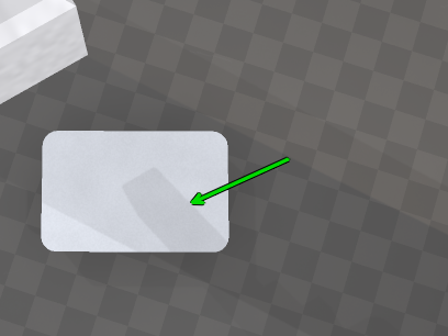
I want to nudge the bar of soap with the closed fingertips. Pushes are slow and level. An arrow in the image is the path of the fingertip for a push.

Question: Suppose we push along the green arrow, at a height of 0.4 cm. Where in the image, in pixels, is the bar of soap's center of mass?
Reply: [134, 191]

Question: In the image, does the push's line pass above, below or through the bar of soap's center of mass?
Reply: Below it

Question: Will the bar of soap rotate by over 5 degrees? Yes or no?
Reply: Yes
